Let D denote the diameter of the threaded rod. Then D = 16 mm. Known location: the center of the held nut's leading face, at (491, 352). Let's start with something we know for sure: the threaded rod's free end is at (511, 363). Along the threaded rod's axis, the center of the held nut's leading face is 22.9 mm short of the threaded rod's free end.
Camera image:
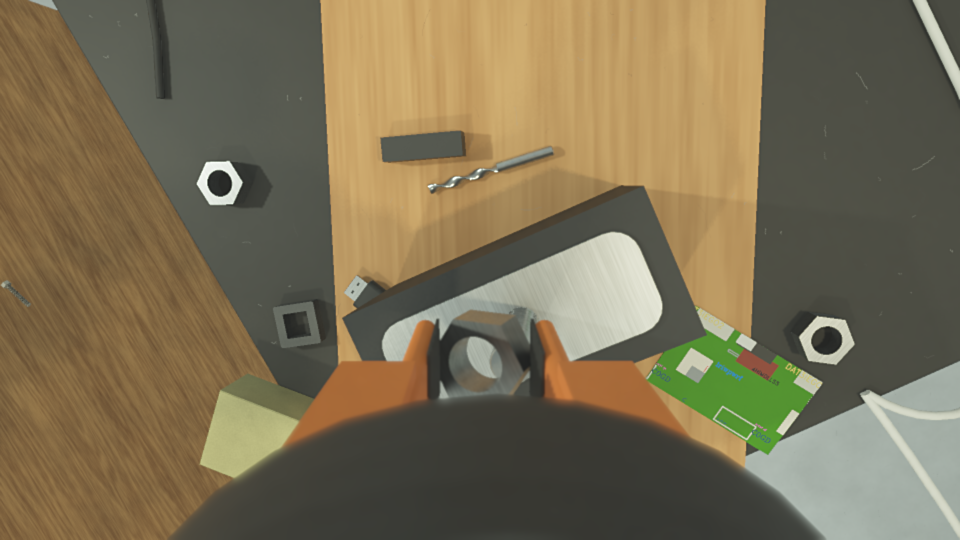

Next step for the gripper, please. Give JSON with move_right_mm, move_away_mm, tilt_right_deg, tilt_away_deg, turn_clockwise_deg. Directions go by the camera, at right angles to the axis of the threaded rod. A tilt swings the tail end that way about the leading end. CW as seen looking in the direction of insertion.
{"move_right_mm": 7.4, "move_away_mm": 8.4, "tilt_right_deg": 14, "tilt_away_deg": -6, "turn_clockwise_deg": 0}
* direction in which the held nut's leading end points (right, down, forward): [0.37, -0.15, 0.92]
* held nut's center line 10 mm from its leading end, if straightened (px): (488, 361)
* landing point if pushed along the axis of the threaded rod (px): (498, 334)
